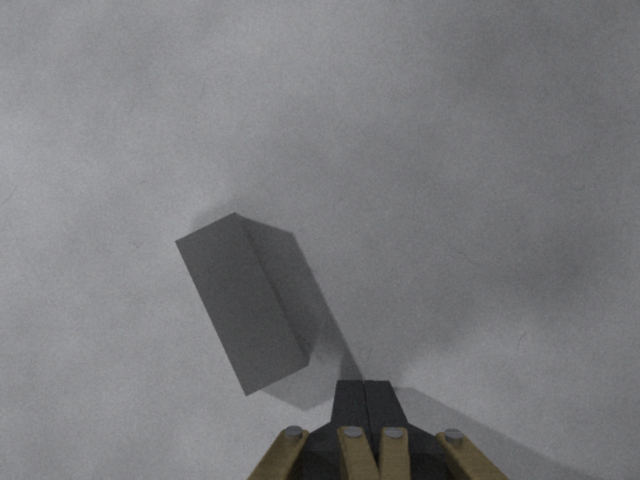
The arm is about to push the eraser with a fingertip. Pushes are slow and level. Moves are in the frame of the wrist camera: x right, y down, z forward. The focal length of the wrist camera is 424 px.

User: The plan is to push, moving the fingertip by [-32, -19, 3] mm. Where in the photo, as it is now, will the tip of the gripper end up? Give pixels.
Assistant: [270, 339]

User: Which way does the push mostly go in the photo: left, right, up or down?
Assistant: left

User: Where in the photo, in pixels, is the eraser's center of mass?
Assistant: [244, 301]

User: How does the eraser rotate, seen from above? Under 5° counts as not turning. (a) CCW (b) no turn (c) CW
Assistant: c

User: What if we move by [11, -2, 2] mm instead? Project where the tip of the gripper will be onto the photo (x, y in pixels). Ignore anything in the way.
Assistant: [394, 388]
